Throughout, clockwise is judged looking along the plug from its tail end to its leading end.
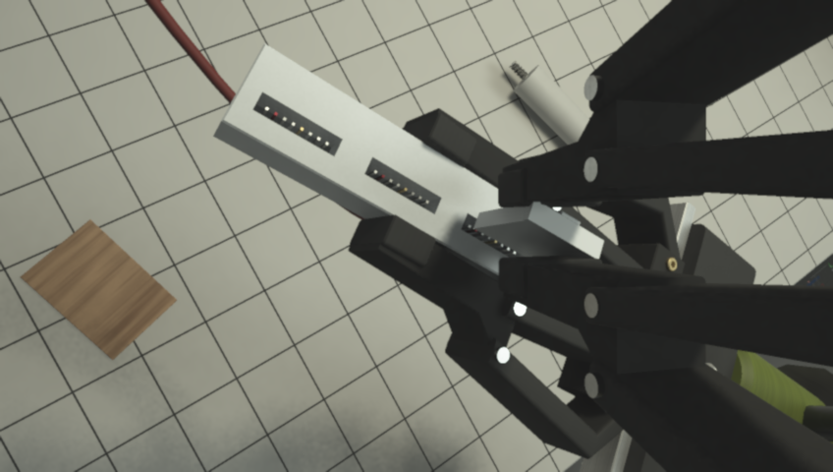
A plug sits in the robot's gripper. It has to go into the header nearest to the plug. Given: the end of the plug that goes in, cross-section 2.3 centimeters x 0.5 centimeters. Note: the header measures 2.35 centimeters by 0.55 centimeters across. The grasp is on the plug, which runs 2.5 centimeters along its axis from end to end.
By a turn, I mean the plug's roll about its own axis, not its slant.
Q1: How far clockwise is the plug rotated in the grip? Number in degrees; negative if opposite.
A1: 26
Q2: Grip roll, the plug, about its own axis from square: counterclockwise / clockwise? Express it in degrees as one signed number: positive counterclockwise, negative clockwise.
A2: -26
